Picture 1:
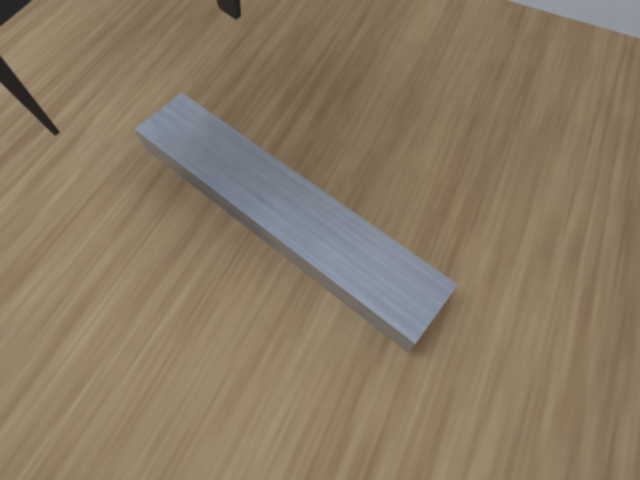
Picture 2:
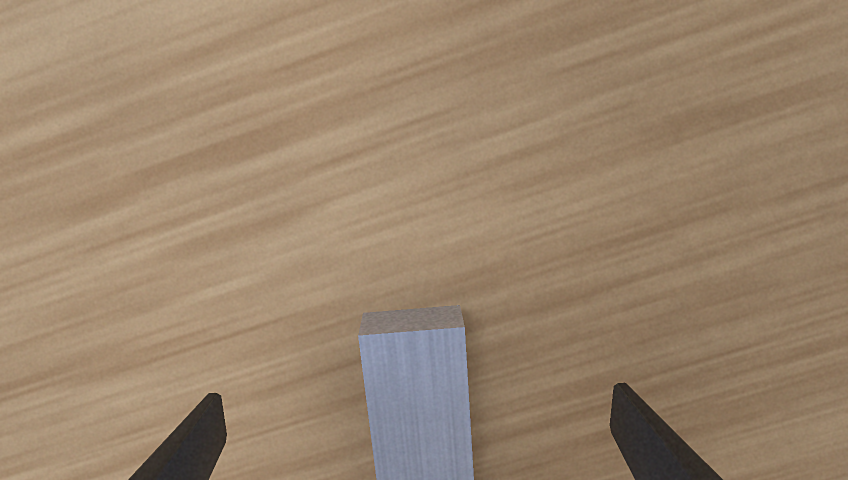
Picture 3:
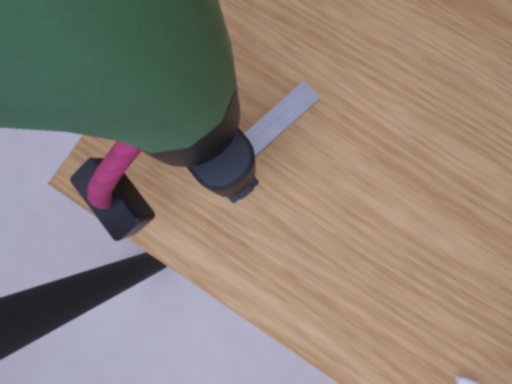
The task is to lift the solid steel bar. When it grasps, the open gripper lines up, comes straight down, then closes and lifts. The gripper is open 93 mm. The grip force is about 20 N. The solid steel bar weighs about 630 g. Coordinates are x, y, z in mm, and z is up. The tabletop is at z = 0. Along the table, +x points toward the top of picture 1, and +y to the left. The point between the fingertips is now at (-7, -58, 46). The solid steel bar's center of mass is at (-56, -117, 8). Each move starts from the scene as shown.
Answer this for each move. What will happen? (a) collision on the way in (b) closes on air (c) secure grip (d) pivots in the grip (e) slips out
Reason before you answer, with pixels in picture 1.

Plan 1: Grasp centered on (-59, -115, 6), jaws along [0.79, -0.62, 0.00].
Open fingertips: (208, 289) and (339, 152)
Their height above the table: 6 mm
Way in: clear.
The fingers overlap it by 9 mm from their tips.
Width at the pads: 31 mm
Once gripped, the pads press on it head-on.
Weight: about 630 g
Center of mass: (282, 208), 1 mm horizontally from the middle of where it's gripped
The pads can hold that.
Answer: c

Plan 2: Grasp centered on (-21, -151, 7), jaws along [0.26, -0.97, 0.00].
Open fingertips: (262, 167) and (438, 130)
Their height above the table: 7 mm
Way in: a finger hits the solid steel bar at (257, 148).
Answer: a

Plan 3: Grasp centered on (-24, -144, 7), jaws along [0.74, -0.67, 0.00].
Open fingertips: (273, 214) and (395, 104)
Their height above the table: 7 mm
Way in: a finger hits the solid steel bar at (261, 197).
Answer: a

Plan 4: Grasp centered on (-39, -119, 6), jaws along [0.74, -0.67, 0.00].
Open fingertips: (217, 242) and (351, 125)
Their height above the table: 6 mm
Way in: clear.
The fingers overlap it by 10 mm from their tips.
Width at the pads: 31 mm
Once gripped, the pads press on it head-on.
Weight: about 630 g
Center of mass: (282, 208), 10 mm horizontally from the middle of where it's gripped
The pads can hold that.
Answer: c

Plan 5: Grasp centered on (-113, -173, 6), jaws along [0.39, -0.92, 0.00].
Open fingertips: (310, 375) and (510, 288)
Their height above the table: 6 mm
Way in: clear.
The fingers overlap it by 10 mm from their tips.
They meet a corner or a slope.
That's too steep for friction to hold.
Answer: e
